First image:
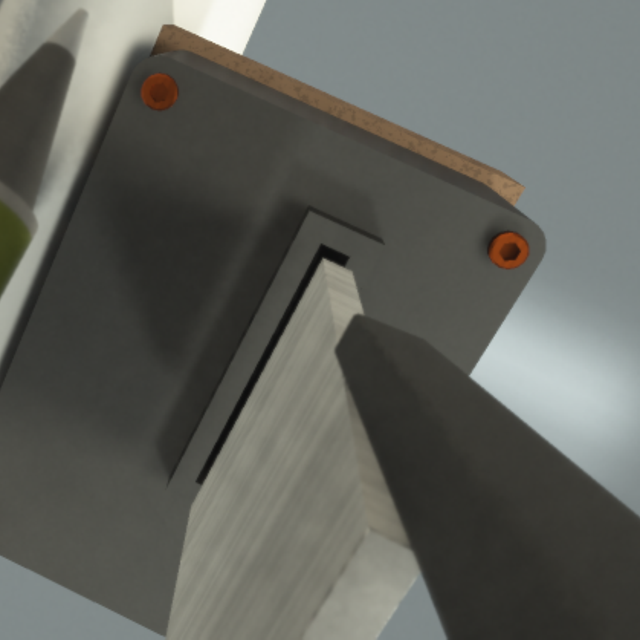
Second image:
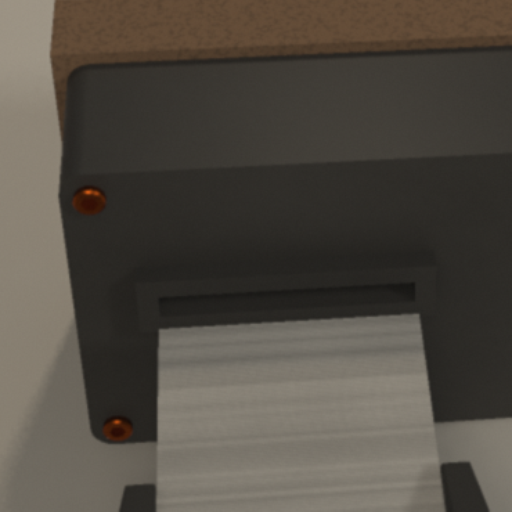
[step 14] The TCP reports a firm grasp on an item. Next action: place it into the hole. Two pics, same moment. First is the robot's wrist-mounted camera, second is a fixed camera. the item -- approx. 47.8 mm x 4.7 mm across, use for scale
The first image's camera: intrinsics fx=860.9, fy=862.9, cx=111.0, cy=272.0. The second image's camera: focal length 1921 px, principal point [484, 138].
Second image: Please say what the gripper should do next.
It's lined up and straight, so slide it straight in.
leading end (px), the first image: [266, 395]
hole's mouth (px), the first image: [268, 375]
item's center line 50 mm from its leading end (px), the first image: [257, 589]
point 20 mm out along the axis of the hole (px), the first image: [266, 428]
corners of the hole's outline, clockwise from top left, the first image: [320, 243], [350, 256], [221, 494], [195, 482]
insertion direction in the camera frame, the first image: [0.19, -0.27, 0.94]
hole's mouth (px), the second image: [288, 299]
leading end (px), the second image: [290, 330]
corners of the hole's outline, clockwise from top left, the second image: [158, 297], [415, 282], [415, 301], [160, 317]
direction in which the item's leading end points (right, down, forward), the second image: [-0.12, -0.63, 0.77]
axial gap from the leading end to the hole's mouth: 8.1 mm
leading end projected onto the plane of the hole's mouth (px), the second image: [288, 299]
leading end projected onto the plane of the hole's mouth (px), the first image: [267, 375]
